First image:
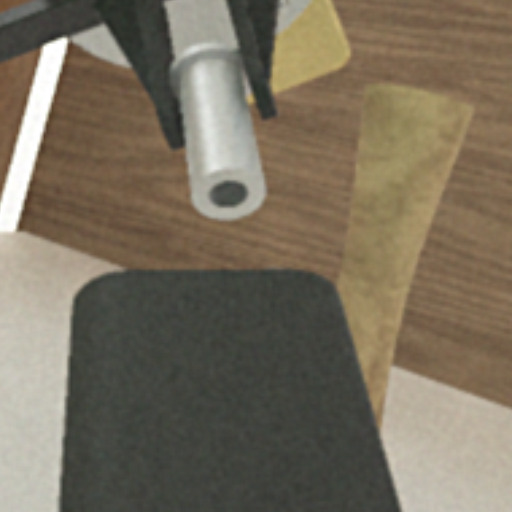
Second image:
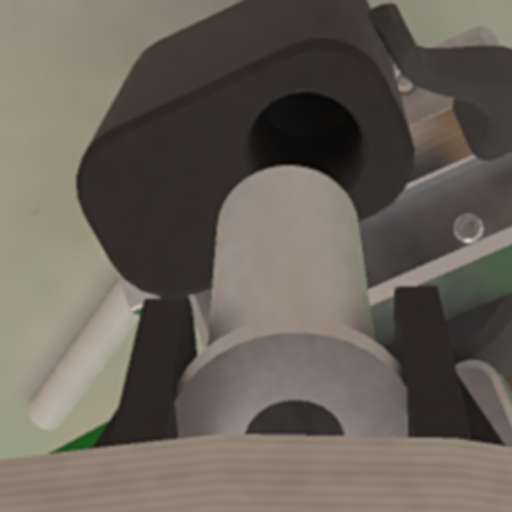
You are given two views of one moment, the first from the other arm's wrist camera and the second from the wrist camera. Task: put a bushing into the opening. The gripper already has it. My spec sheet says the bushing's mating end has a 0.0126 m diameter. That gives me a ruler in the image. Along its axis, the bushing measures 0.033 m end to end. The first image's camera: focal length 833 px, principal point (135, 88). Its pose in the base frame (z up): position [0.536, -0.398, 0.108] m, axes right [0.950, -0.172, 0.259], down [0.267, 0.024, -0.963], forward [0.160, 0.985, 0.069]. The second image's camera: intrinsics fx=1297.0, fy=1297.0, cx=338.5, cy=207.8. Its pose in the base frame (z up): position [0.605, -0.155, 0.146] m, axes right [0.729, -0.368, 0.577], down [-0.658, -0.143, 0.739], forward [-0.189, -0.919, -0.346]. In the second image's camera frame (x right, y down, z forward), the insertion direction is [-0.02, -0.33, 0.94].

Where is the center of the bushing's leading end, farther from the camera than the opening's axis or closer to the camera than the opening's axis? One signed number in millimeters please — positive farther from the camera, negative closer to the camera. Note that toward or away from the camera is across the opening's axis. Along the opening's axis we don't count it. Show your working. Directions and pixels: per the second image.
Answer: The second image: tip at (288, 230), opening at (305, 149)
The first image: tip at (228, 194), opening at (257, 317)
Let g be the gap along the axis, d the offset away from the second image's camera, and s the offset to the right in the second image
s ≈ -1.5 mm
In the second image it looks 7.3 mm out along the axis: 0.29 g + 0.96 d + 0.02 s = 7.3
In the first image it looks 20.6 mm out along the axis: 0.76 g + 0.63 d + 0.18 s = 20.6
Solving: g = 28.2 mm, d = -0.9 mm
So: -0.9
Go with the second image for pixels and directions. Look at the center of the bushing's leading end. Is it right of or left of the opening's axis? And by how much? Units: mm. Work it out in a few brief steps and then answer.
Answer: Tip at (288, 230), opening at (305, 149)
Gap along the axis ≈ 28.3 mm
Pushed straight in, it lands at (292, 140)
Its miss has a component of 13.8 px left
Scale that way ≈ 9.07 px/mm
Offset = 13.8 / 9.07 = 1.5 mm
So: 1.5 mm left
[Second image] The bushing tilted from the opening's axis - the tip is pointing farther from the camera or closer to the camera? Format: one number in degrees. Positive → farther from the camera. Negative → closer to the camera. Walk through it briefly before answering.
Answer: Tip at (288, 230)
30 mm back along its center line: (293, 421)
If it were straight, that would be at (281, 385)
The difference has a component of 36.3 px farther from the camera
At about 13.07 px/mm, that's 36.3 / 13.07 = 2.8 mm
Its tail end leans asin(2.8 / 30) = 5° that way, so its tip points closer to the camera
So: -5
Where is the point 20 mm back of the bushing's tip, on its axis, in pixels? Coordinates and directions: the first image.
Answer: (216, 117)
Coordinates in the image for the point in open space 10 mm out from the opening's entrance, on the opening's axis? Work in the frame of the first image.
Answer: (248, 265)
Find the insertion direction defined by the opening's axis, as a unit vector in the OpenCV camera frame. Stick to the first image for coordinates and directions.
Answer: [0.01, 0.55, -0.83]
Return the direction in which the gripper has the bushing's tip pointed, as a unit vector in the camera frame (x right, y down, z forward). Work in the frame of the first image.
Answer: [0.03, 0.63, -0.78]
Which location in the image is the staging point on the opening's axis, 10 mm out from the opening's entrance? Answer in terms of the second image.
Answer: (305, 177)
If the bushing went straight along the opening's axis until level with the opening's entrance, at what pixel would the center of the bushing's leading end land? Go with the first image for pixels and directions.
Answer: (249, 324)
